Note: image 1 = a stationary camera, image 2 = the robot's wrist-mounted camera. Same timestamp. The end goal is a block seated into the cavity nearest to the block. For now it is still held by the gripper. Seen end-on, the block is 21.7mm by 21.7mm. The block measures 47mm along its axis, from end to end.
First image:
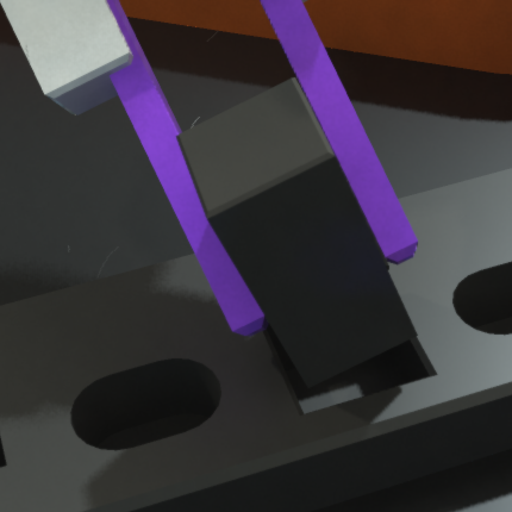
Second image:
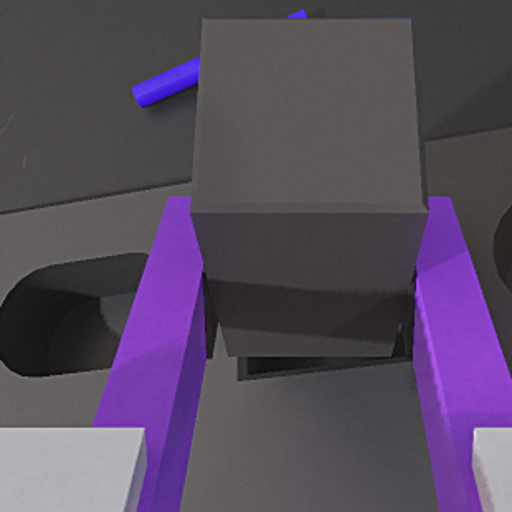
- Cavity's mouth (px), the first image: (344, 345)
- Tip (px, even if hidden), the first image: (345, 323)
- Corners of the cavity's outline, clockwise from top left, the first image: (263, 319), (382, 285), (430, 372), (303, 410)
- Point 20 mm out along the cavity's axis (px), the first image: (340, 266)
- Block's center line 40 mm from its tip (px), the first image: (267, 174)
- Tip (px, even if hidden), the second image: (309, 280)
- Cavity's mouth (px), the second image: (323, 280)
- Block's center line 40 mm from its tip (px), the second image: (309, 142)
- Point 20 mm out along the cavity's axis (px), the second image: (279, 226)
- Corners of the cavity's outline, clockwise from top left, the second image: (244, 216), (399, 191), (413, 353), (243, 373)
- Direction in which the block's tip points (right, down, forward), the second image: [0.00, 0.48, 0.88]
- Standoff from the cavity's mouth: 4 mm
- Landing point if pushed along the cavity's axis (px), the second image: (318, 290)
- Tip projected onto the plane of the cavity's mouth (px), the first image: (346, 338)
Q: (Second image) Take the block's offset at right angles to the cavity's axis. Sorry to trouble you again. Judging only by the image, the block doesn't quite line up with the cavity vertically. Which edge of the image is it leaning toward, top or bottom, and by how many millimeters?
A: Bottom, 1 mm
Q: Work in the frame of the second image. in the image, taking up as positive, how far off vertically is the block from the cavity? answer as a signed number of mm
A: -1 mm
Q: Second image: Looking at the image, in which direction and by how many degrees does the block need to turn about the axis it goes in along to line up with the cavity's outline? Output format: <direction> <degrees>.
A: counterclockwise 2
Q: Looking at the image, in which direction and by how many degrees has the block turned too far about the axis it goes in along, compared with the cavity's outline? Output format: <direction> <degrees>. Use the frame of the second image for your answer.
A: clockwise 2
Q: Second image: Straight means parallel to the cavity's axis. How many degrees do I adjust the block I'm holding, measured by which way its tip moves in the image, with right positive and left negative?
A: 17°
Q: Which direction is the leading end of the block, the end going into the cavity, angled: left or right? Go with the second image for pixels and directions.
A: left
